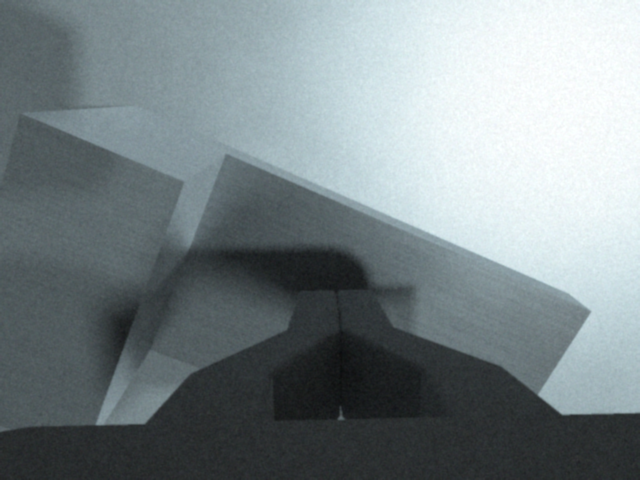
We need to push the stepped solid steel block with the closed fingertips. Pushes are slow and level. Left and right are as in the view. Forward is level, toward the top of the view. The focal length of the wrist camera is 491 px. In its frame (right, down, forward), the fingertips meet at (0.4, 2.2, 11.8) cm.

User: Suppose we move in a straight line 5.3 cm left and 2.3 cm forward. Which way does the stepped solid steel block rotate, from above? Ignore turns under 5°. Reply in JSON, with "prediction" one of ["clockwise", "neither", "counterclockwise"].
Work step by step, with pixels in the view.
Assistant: The push goes from (336, 331) to (101, 240).
In the view, it goes mostly left.
The center of mass is at (249, 289). Projected to the push's height, it's at (247, 296).
The push's line passes through the center of mass.
Pushing left, through the center of mass, slides it with almost no turn.
Answer: {"prediction": "neither"}

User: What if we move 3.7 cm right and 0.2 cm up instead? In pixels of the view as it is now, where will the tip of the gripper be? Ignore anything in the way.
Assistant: (491, 335)
